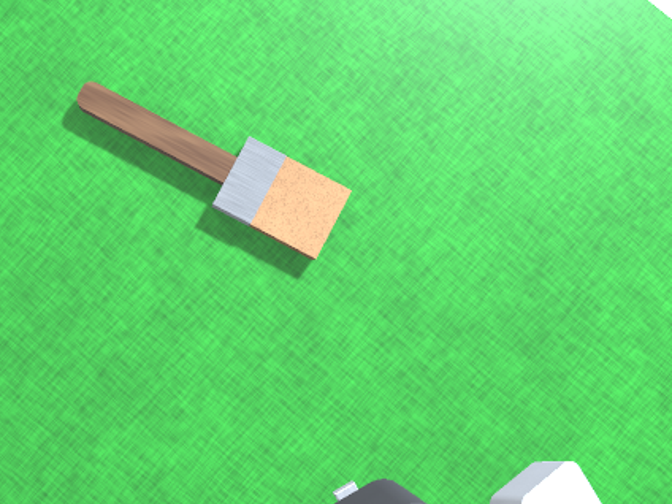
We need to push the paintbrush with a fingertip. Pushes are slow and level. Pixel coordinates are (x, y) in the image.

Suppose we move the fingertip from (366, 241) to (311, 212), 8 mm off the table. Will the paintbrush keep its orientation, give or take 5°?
Yes
